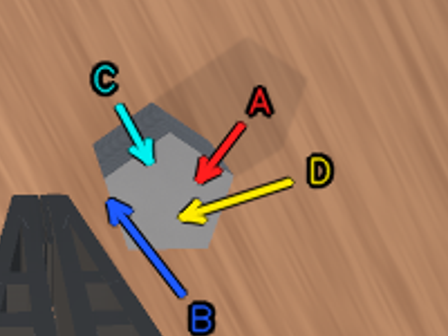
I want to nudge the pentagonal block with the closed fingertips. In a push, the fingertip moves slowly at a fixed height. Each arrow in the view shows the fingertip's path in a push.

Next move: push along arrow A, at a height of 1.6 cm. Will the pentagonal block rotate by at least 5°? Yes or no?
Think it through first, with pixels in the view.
The push goes from [241, 125] to [200, 179].
In the view, it goes mostly down.
The center of mass is at [159, 178].
The push's line passes right of the center of mass.
Pushing down, right of the center of mass, turns it clockwise.
Answer: Yes
